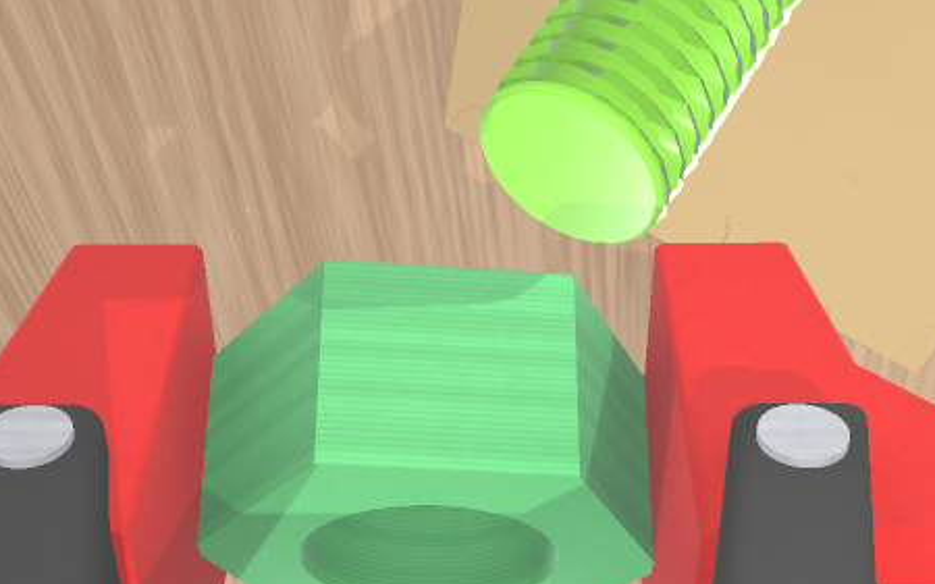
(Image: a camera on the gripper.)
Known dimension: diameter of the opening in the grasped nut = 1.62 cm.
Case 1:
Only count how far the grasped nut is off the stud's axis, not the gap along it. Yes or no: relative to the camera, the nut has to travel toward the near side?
No

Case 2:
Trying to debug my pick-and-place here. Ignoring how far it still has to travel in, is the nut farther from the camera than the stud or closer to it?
Closer

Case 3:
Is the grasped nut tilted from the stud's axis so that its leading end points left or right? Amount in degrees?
29° left

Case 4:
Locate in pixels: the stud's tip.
[566, 170]

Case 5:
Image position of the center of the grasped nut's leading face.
[431, 370]

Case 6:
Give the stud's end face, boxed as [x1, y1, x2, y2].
[481, 93, 654, 242]

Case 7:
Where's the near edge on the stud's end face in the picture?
[602, 118]

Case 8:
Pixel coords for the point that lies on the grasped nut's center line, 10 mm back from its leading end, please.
[429, 507]

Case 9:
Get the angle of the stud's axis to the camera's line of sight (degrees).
53

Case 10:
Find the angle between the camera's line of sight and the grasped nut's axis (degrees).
60

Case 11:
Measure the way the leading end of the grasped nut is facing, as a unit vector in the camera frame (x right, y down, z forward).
[0.01, -0.90, 0.43]

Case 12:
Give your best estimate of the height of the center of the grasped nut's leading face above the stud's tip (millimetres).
22.0

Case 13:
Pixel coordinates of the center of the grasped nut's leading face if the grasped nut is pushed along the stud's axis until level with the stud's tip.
[582, 149]

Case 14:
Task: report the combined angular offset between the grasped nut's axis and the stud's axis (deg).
29
